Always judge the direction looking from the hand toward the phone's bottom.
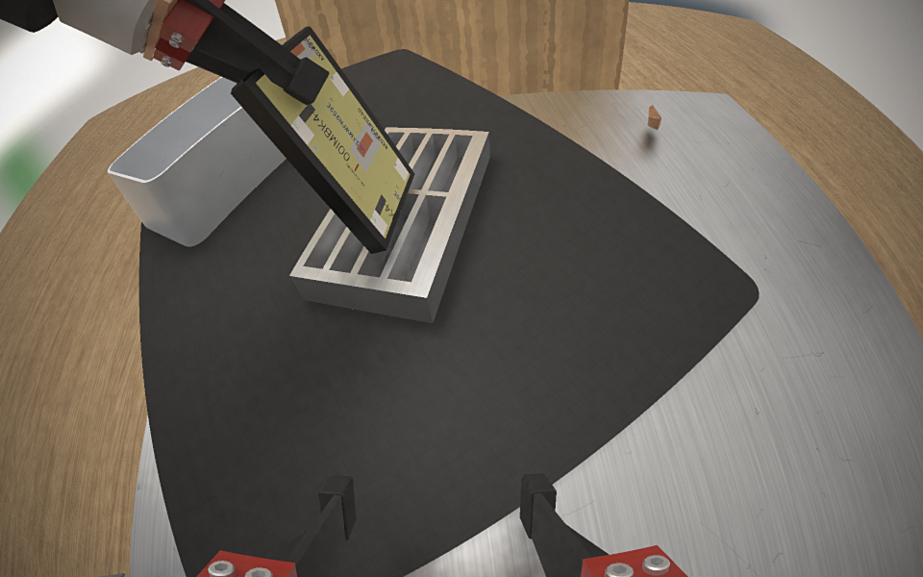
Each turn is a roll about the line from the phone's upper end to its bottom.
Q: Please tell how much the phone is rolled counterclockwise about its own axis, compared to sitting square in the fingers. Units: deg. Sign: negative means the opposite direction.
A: 28
